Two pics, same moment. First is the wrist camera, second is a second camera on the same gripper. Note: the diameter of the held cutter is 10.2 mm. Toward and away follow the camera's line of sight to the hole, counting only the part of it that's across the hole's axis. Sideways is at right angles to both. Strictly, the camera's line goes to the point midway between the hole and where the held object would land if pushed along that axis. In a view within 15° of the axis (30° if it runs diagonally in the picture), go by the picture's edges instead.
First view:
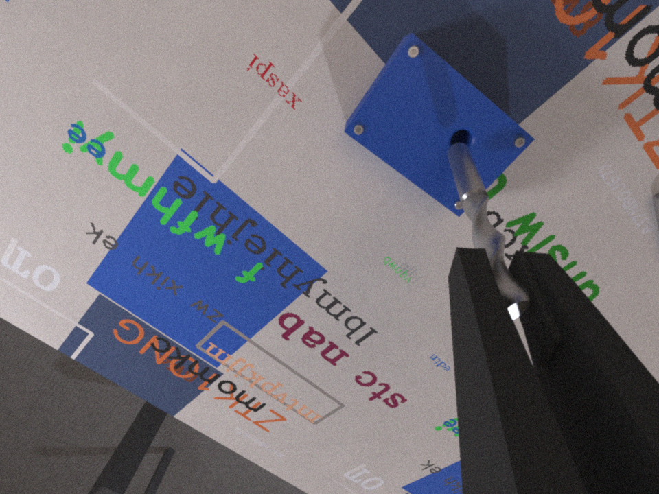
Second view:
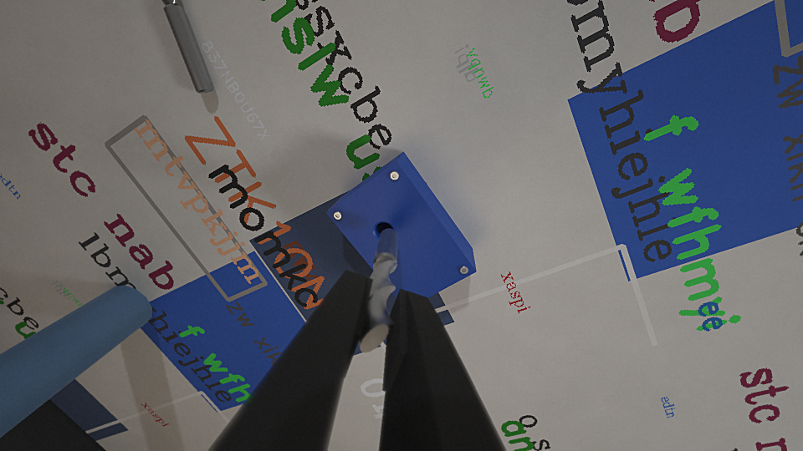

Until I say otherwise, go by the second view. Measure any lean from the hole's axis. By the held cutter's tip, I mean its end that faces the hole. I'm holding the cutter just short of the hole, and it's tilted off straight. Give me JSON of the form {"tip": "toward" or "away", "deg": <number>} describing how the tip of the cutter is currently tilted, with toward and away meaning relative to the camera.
{"tip": "away", "deg": 11}

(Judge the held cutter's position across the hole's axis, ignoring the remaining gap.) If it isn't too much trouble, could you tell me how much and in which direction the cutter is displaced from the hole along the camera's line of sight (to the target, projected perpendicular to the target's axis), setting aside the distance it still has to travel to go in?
3 mm toward the camera

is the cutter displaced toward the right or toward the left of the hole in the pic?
toward the right

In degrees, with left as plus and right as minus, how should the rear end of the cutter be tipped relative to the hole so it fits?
+3°
